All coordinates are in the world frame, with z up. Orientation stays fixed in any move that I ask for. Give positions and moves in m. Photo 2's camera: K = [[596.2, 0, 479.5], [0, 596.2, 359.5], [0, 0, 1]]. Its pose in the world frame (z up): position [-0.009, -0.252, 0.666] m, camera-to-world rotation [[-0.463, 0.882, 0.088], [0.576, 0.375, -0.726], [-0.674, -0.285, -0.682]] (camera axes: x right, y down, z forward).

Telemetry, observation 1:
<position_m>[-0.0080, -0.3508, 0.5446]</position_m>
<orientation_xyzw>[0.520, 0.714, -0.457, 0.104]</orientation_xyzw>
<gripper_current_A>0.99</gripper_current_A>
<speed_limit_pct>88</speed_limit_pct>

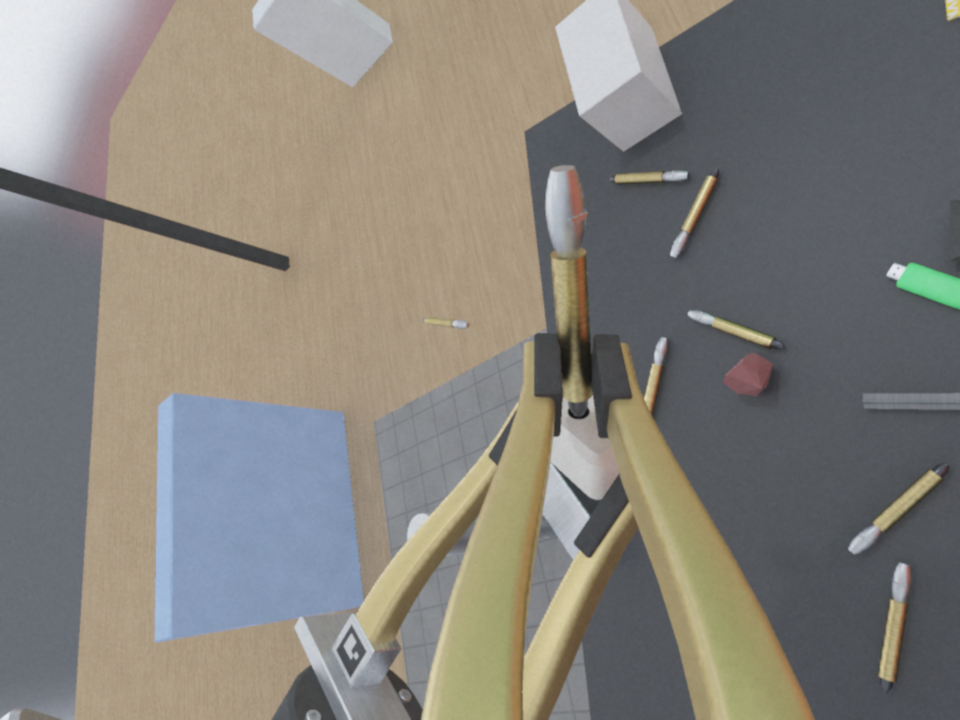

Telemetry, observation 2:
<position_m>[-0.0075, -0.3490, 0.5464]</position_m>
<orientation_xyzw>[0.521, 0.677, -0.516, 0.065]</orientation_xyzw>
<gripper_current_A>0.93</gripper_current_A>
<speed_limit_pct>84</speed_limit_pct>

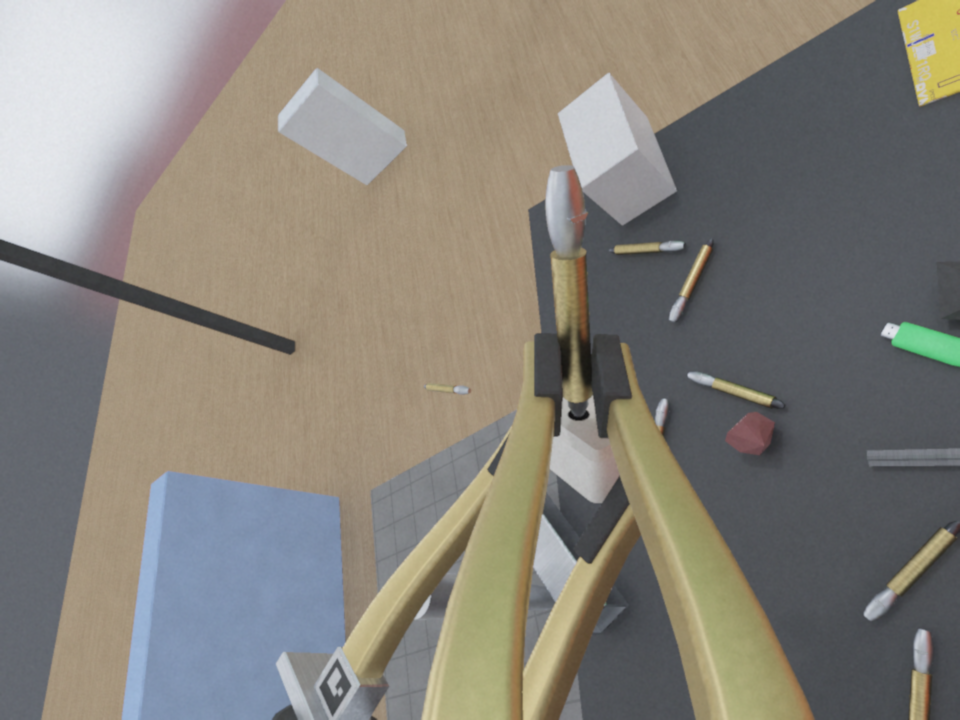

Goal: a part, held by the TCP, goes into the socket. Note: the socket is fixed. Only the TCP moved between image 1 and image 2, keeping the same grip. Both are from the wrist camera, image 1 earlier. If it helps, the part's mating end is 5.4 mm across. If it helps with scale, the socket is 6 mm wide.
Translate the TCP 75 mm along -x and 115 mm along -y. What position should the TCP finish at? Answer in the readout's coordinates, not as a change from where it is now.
[-0.0825, -0.4640, 0.5464]
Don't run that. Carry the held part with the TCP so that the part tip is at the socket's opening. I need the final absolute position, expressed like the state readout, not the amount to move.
[-0.0069, -0.3518, 0.5425]
